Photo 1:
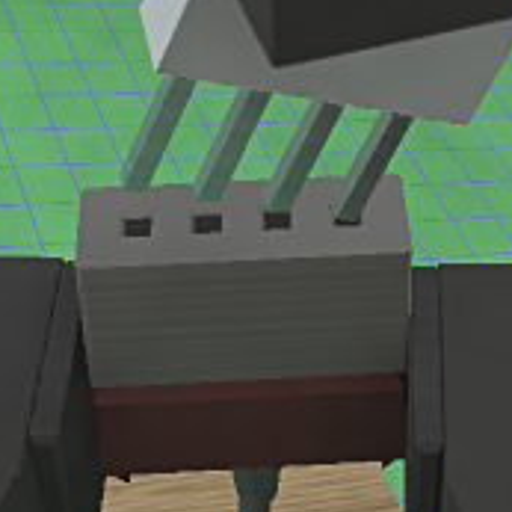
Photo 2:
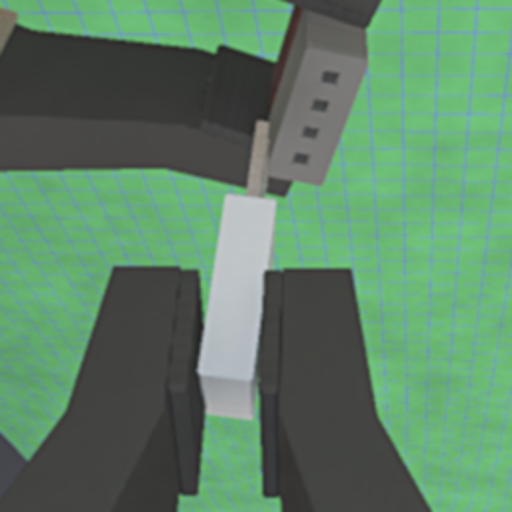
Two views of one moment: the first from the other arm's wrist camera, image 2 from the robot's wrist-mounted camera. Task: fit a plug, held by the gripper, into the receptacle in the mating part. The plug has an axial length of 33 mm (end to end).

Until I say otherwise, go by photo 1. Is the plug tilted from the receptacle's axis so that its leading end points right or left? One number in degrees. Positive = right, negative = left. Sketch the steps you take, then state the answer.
Leading end at [240, 198]
10 mm back along its center line: [298, 84]
If it were straight, that would be at [234, 77]
The difference has a component of 63.9 px right
At about 15.97 px/mm, that's 63.9 / 15.97 = 4.0 mm
Its rear end leans asin(4.0 / 10) = 24° that way, so its leading end points left
Answer: -24
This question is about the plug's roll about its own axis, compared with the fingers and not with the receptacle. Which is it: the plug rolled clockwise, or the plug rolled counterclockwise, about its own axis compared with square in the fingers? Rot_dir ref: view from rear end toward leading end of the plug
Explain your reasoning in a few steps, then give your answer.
Across its leading end, its midline runs from [121, 182] to [353, 213]
Square in the fingers, that would run from [122, 185] to [351, 210]
So it's rolled about 2° clockwise
Answer: clockwise
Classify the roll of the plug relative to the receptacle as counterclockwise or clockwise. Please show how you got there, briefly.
Across its leading end, its midline runs from [121, 182] to [353, 213]
Matched to the receptacle, that would run from [119, 165] to [357, 230]
So it's rolled about 11° counterclockwise
Answer: counterclockwise
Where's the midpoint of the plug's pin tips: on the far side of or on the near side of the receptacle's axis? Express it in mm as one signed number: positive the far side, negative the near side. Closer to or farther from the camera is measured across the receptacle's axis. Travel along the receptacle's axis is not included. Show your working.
Photo 1: leading end at [240, 198], receptacle at [242, 219]
Photo 2: leading end at [262, 150], receptacle at [315, 120]
Let g be the gap along the axis, d the offset away from photo 1's camera, and s the offset to the right in photo 1
s ≈ -0.1 mm
In photo 1 it looks 1.4 mm out along the axis: 0.75 g + 0.66 d = 1.4
In photo 2 it looks -6.9 mm across the axis (right is positive): 0.97 d - 0.25 s = -6.9
Solving: g = 8.1 mm, d = -7.1 mm
Answer: -7.1
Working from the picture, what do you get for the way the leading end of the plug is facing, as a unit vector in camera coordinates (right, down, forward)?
[-0.38, 0.77, 0.51]
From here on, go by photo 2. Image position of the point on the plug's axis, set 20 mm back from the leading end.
[242, 294]
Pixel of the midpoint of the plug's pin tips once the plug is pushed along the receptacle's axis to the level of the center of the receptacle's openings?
[264, 110]
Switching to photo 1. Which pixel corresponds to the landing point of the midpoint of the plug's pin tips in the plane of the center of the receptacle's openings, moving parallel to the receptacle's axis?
[245, 288]
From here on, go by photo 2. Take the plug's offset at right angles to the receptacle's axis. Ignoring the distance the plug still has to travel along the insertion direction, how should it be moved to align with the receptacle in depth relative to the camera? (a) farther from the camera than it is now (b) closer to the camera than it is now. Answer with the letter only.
a
